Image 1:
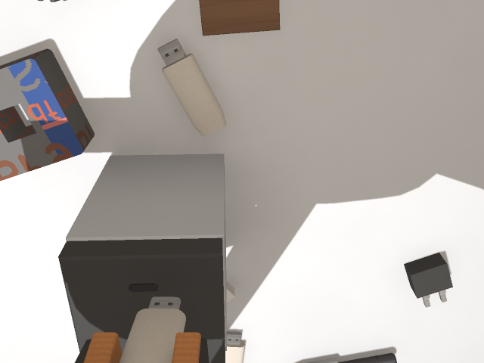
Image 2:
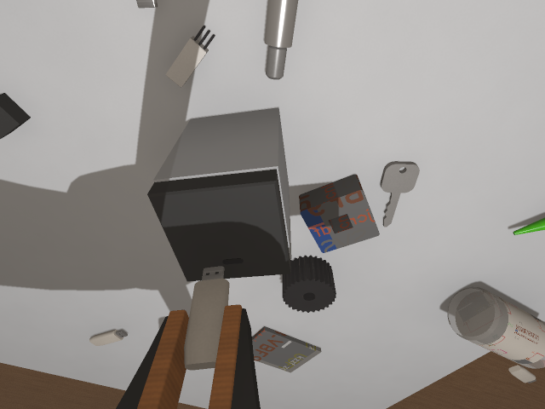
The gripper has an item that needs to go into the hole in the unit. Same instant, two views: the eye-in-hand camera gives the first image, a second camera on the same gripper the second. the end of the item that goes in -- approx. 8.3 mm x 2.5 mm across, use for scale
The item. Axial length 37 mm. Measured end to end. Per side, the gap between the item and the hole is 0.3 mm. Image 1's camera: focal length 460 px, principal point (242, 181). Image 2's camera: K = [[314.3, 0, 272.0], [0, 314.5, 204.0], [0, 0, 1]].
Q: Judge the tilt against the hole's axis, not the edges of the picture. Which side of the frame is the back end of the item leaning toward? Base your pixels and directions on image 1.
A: Left

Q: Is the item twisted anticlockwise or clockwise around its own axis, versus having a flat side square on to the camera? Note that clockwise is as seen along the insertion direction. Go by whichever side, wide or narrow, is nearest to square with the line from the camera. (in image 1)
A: Anticlockwise

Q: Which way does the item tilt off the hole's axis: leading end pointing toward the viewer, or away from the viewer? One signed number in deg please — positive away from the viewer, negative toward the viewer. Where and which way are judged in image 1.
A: 3.6

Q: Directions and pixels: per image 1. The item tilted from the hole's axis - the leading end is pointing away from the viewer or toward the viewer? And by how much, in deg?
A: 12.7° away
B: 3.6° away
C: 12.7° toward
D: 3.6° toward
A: B
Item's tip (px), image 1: (166, 300)
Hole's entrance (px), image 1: (143, 287)
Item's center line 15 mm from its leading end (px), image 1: (155, 337)
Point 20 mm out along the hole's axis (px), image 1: (130, 341)
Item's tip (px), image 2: (213, 268)
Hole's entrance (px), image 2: (232, 261)
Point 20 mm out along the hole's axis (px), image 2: (225, 303)
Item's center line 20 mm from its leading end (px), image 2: (208, 315)
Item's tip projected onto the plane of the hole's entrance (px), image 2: (215, 260)
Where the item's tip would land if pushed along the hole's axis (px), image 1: (167, 290)
